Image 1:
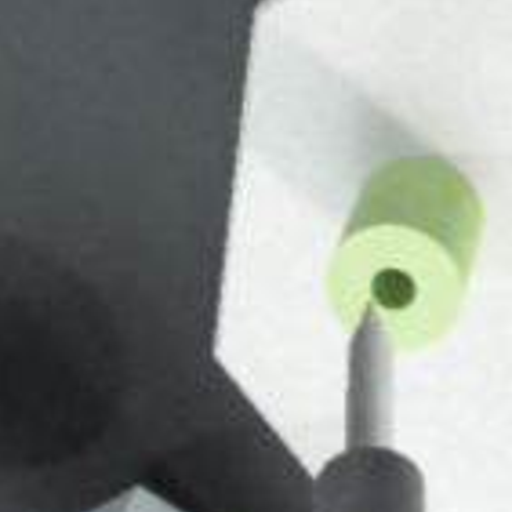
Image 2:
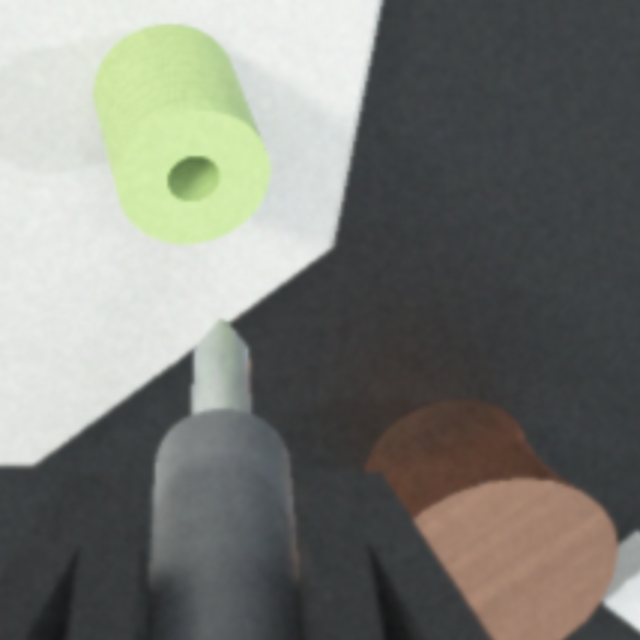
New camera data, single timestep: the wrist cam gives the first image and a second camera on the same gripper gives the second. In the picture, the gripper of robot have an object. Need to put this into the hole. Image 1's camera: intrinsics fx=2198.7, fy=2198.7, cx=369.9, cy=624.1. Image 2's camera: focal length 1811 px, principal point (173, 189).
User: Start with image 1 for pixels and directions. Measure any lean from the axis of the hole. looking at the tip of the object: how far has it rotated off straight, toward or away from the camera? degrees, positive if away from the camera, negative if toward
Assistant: -8°
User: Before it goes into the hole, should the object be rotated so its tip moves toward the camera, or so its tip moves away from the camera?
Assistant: It should be rotated so its tip moves away from the camera.
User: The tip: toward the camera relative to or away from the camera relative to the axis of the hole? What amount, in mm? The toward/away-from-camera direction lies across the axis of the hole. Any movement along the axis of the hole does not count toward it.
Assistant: 4.7 mm toward
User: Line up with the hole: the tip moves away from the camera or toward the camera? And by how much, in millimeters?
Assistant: 4.7 mm away
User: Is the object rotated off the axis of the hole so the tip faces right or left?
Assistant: left
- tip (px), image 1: (370, 303)
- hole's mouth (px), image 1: (393, 289)
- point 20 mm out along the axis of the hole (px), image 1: (352, 401)
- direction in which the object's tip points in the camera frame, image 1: [0.00, -0.74, 0.68]
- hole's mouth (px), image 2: (193, 179)
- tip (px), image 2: (221, 321)
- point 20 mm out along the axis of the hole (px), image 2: (242, 329)
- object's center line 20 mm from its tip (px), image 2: (222, 454)
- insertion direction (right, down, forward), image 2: [-0.16, -0.52, 0.84]
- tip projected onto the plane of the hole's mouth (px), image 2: (193, 231)
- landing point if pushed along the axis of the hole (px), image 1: (394, 238)
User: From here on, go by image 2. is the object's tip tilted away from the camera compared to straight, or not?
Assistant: yes
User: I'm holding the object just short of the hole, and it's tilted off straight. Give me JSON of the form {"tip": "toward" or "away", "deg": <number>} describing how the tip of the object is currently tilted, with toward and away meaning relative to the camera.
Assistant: {"tip": "away", "deg": 14}
